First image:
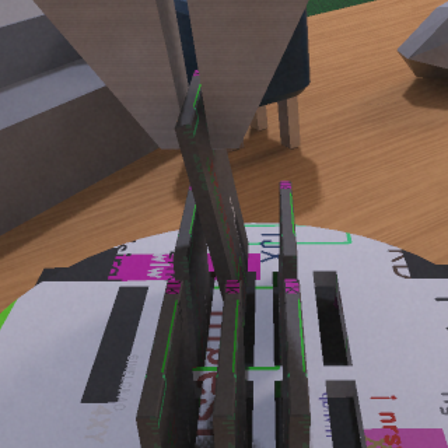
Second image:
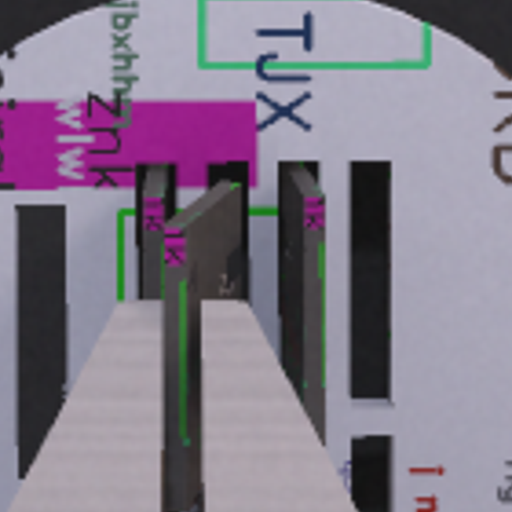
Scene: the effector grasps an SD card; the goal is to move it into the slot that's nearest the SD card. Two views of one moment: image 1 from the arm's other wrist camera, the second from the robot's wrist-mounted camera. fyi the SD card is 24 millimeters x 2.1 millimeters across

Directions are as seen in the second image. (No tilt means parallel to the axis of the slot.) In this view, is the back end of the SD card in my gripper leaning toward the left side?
Yes
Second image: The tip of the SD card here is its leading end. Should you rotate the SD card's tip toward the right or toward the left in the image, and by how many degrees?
Toward the left, 10°
